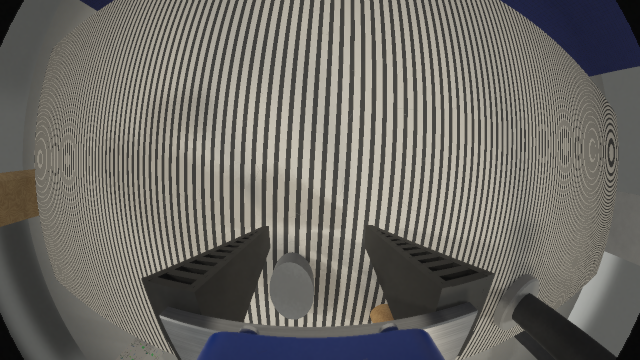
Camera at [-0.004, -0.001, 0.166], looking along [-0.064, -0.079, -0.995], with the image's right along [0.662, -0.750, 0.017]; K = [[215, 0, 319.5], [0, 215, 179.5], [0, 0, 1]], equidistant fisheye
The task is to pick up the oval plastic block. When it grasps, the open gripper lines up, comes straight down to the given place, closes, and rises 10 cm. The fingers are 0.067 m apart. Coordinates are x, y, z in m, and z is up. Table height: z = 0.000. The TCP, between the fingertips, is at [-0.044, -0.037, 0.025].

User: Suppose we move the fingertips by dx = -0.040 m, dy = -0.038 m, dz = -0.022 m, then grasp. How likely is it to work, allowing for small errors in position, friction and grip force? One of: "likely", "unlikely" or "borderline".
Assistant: unlikely

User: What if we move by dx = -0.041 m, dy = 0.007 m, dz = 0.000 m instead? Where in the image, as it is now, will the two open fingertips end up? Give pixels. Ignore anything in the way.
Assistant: [232, 266] and [319, 269]

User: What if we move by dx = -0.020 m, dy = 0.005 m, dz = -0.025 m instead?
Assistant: [257, 238] and [337, 238]

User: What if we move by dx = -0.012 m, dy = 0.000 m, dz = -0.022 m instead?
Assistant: [266, 237] and [348, 237]

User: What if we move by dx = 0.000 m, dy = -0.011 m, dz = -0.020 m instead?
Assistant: [285, 237] and [369, 235]

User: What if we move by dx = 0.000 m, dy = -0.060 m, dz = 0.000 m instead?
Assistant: [333, 285] and [415, 277]

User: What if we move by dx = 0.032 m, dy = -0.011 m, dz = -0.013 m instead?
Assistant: [311, 210] and [398, 207]
